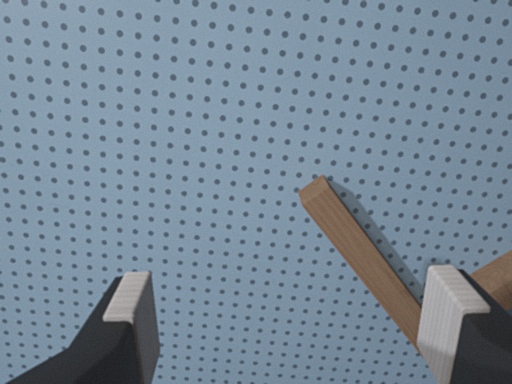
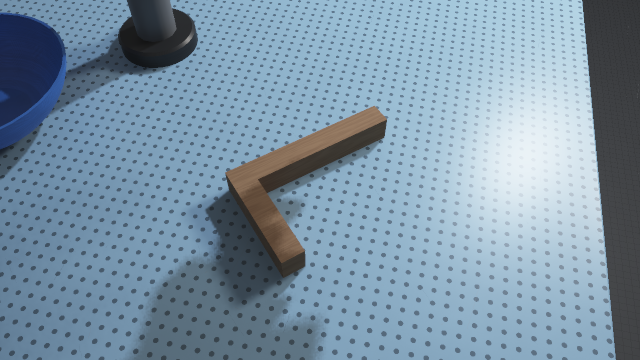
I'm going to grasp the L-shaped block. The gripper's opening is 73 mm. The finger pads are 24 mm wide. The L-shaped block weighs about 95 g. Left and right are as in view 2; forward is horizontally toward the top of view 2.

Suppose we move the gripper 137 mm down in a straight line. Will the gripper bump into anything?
No.
